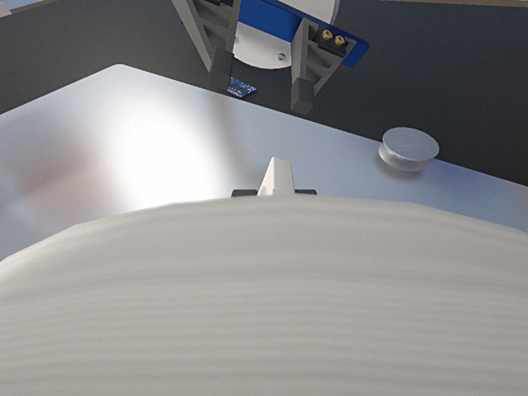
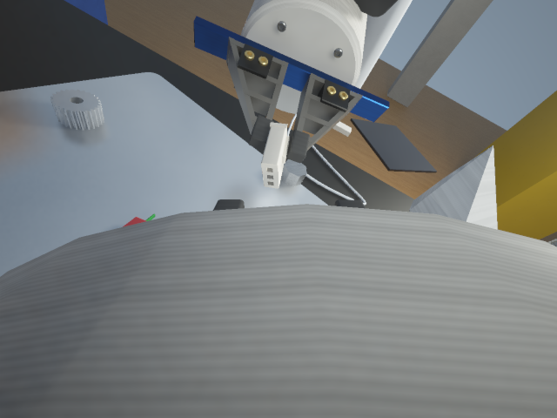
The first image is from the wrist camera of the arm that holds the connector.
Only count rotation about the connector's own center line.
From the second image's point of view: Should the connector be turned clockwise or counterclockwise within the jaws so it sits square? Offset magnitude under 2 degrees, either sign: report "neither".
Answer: Clockwise

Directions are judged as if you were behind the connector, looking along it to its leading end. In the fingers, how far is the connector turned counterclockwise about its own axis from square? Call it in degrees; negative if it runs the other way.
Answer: -19

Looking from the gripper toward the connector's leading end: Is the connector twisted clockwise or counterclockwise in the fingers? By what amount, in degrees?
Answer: Clockwise, 19 degrees
